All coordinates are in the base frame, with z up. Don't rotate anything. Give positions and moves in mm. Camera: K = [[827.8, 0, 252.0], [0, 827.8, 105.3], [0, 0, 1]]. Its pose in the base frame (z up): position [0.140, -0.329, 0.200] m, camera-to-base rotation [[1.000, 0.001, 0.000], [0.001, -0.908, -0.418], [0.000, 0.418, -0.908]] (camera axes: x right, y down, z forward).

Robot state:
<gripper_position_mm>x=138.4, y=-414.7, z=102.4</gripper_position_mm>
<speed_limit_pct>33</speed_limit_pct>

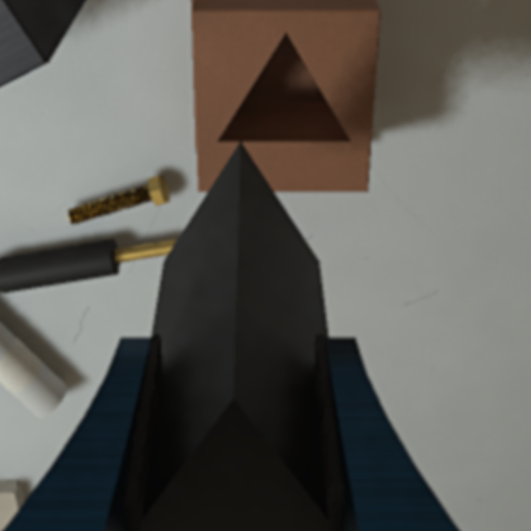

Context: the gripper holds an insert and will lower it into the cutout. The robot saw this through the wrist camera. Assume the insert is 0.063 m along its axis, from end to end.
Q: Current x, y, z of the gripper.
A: x=138.4, y=-414.7, z=102.4
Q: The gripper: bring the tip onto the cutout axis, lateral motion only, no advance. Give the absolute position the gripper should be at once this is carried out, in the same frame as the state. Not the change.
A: x=147.8, y=-407.1, z=102.4
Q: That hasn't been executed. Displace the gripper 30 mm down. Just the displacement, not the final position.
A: x=0.0, y=0.0, z=-30.0
